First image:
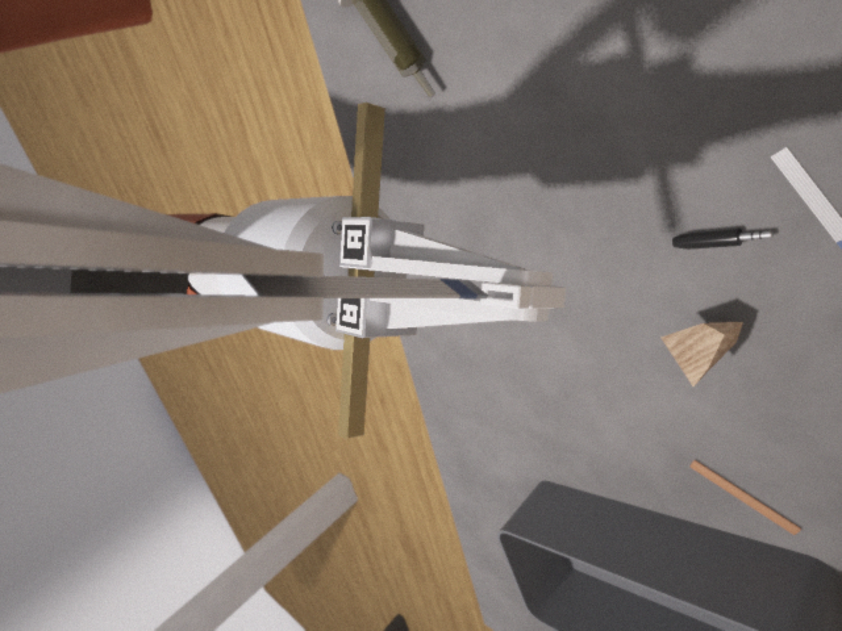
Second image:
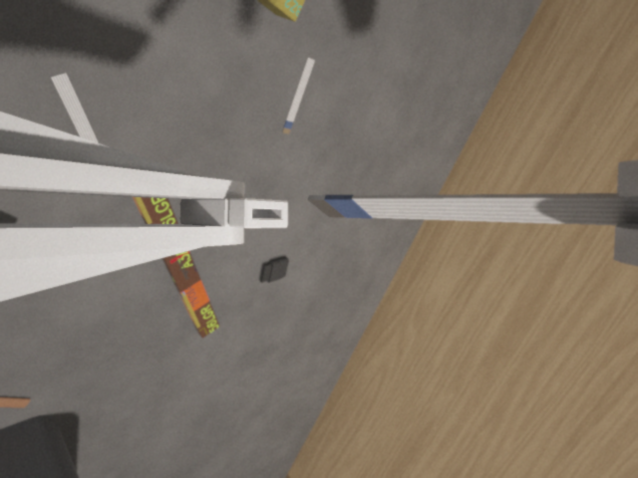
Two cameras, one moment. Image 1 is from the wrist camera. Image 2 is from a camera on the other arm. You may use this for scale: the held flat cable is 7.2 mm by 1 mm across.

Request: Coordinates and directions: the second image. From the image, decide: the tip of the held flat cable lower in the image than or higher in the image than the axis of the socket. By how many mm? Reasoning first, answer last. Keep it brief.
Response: Tip at [319, 206], socket at [268, 213]
Gap along the axis ≈ 11.7 mm
Pushed straight in, it lands at [275, 206]
Its miss has a component of 7.7 px toward the top of the picture
Scale that way ≈ 4.87 px/mm
Offset = 7.7 / 4.87 = 1.6 mm
Answer: Higher, 1.6 mm
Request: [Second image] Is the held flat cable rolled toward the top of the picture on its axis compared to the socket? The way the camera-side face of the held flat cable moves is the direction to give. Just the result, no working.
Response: Yes
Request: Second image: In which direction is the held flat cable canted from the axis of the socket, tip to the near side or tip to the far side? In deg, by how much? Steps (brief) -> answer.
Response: Tip at [319, 206]
30 mm back along its center line: [479, 208]
If it were straight, that would be at [480, 207]
The difference has a component of 1.3 px to the near side
At about 2.39 px/mm, that's 1.3 / 2.39 = 0.5 mm
Its tail end leans asin(0.5 / 30) = 1° that way, so its tip points to the far side
Answer: Far side, 1°
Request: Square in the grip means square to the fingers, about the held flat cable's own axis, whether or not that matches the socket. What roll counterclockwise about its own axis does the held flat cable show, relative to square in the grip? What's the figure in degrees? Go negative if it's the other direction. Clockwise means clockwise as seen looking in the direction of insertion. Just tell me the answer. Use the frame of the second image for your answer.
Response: -30
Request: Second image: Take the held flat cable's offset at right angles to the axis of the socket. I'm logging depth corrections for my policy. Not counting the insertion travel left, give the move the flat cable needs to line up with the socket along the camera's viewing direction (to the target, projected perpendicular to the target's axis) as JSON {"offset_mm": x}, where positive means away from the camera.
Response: {"offset_mm": -2.1}
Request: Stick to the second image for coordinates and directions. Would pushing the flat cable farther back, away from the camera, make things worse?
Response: Yes
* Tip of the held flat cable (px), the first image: [477, 289]
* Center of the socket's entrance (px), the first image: [499, 295]
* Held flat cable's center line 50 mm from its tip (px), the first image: [293, 286]
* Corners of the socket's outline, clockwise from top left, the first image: [486, 289], [512, 292], [512, 300], [486, 297]
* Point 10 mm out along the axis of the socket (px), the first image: [474, 294]
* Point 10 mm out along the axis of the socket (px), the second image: [305, 214]
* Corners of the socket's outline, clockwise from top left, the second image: [253, 208], [282, 209], [282, 218], [253, 218]
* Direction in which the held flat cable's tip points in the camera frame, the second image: [-0.76, -0.06, 0.65]
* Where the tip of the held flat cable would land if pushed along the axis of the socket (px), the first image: [506, 289]
